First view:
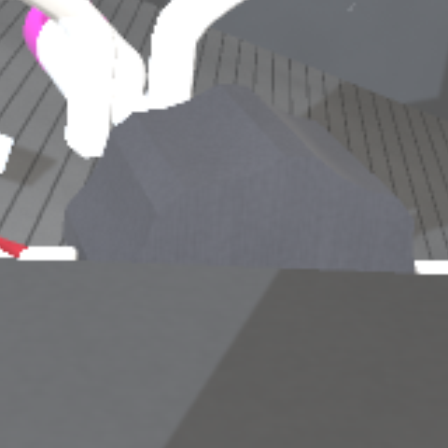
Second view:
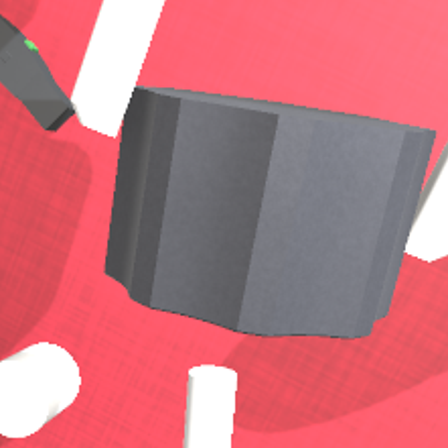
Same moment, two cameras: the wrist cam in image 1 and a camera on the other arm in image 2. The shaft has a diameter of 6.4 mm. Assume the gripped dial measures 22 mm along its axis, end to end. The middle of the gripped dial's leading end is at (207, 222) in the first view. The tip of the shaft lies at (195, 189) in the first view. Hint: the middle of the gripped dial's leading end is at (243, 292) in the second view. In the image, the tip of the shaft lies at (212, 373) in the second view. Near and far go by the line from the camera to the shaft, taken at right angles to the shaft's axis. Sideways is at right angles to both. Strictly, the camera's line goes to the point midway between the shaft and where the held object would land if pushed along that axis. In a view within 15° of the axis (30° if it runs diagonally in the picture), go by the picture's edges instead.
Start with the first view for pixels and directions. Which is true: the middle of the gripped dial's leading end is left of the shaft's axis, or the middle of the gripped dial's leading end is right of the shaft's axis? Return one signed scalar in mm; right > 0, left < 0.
-1.4

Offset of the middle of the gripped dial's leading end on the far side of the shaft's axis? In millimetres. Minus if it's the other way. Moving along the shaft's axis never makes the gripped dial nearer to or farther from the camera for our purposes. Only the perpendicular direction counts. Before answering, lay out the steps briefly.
The first view: leading end at (207, 222), shaft at (195, 189)
The second view: leading end at (243, 292), shaft at (212, 373)
Let g be the gap along the axis, d the offset away from the first view's camera, and s the offset to the right in the first view
s ≈ -1.4 mm
In the first view it looks 4.1 mm out along the axis: 0.57 g + 0.82 d + 0.01 s = 4.1
In the second view it looks 10.5 mm out along the axis: 0.95 g + 0.22 d - 0.23 s = 10.5
Solving: g = 11.4 mm, d = -2.9 mm
So: -2.9

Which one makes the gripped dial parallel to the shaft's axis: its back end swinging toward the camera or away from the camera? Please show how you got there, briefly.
If it were straight, the gripped dial would be seen about 36° from end-on
It's seen about 31° from end-on
Its back end leans 36 - 31 = 5° toward the camera, so its leading end points away from the camera
So: away

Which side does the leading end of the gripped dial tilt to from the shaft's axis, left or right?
right

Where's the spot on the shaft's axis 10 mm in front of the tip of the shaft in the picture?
(224, 225)

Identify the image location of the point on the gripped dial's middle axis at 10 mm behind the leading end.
(233, 261)

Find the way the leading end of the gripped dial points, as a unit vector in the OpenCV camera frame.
[-0.23, -0.35, 0.91]

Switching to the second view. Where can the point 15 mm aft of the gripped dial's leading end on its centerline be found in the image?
(267, 171)

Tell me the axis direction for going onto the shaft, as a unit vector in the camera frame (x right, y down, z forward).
[-0.04, 0.93, 0.36]

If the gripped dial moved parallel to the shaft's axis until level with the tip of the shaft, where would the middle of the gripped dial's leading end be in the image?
(236, 377)

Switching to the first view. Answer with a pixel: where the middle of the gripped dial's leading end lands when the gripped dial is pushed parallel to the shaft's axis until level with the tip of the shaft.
(175, 182)
